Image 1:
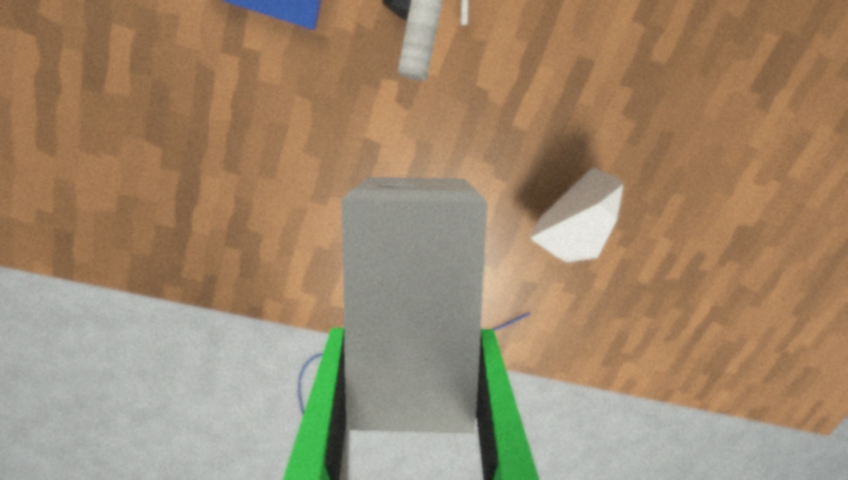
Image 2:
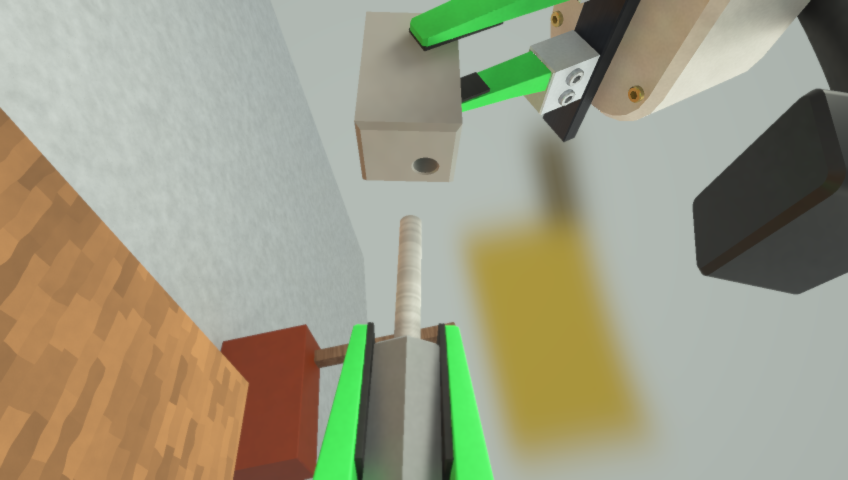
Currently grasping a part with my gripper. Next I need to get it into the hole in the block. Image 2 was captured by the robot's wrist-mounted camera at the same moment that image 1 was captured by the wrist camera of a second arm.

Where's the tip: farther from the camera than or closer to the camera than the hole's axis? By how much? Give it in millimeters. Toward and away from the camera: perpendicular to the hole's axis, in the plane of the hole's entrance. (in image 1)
2.9 mm farther
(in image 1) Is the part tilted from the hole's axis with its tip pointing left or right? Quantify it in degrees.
11 degrees left
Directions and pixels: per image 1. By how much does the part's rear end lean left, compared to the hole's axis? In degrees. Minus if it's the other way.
-11
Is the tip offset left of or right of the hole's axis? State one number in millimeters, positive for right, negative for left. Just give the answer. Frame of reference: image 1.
2.1
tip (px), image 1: x=411, y=77
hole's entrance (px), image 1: x=396, y=185
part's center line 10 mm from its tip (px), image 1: x=426, y=6
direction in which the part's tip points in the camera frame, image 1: [-0.21, 0.96, 0.21]
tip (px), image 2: x=410, y=221
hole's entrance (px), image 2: x=425, y=166
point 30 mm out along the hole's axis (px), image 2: x=424, y=289
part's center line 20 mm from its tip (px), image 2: x=408, y=305
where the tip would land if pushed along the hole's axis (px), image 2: x=412, y=160
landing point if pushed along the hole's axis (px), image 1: x=410, y=183
